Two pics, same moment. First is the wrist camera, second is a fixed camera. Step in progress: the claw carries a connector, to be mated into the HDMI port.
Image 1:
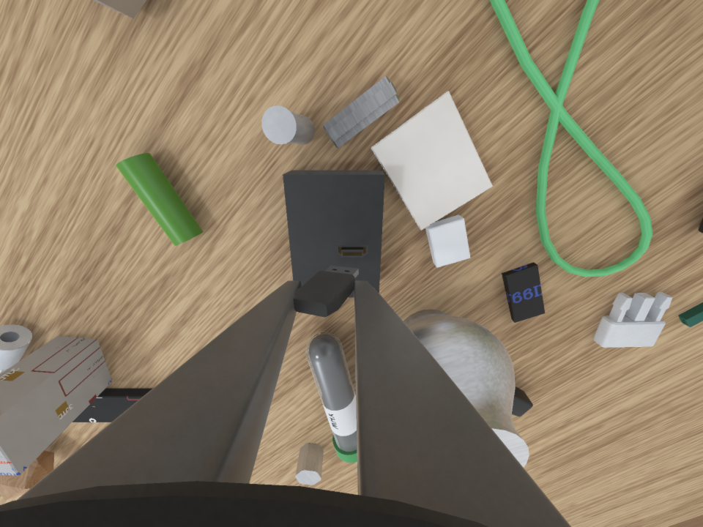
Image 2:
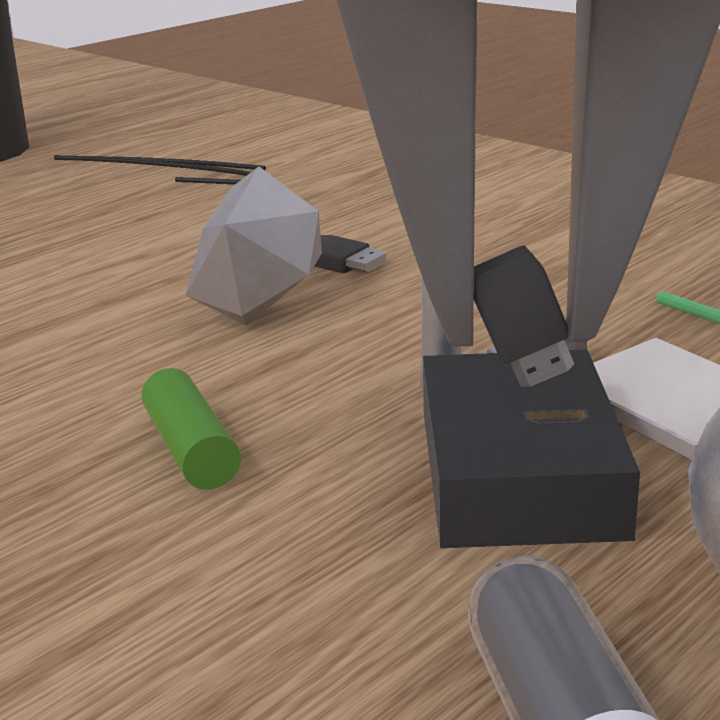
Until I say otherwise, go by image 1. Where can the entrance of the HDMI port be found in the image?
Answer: (352, 251)
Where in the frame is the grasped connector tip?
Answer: (344, 271)
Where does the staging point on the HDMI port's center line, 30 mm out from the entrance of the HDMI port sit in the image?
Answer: (352, 278)
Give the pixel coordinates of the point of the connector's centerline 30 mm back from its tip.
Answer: (313, 303)
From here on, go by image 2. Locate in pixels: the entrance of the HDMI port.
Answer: (556, 416)
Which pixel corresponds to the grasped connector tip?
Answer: (547, 375)
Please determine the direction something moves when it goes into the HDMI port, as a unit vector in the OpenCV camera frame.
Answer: [0.04, 0.89, 0.44]
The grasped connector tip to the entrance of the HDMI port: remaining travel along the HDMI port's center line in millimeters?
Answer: 14.1 mm
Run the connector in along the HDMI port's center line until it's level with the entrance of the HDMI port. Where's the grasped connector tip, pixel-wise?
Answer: (545, 425)
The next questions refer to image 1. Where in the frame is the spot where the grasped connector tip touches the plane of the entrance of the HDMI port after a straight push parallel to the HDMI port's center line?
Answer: (345, 259)
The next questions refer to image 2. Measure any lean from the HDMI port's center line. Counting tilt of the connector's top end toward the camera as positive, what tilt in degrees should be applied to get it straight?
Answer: -4°
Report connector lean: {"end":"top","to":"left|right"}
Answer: {"end":"top","to":"left"}
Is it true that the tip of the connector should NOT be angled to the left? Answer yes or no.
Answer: no
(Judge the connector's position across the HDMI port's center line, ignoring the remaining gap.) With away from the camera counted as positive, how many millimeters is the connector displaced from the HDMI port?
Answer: -4.8 mm
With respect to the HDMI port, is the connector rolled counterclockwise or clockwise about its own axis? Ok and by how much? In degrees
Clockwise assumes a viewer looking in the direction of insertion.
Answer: Counterclockwise, 3°
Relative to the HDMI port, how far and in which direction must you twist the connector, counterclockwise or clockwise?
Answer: Twist it 3° clockwise.
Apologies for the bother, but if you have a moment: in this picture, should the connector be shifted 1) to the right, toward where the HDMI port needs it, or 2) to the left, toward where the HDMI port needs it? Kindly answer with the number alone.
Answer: 1
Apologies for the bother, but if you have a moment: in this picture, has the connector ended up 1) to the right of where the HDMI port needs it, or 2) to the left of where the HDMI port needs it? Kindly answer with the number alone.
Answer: 2
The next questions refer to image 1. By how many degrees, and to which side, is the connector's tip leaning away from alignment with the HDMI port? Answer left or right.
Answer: 22 degrees, right
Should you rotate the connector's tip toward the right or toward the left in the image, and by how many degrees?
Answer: Toward the left, 22°
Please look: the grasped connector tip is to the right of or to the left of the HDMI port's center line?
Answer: Left
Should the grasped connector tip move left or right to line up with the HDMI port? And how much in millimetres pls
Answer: Right, 3.4 mm
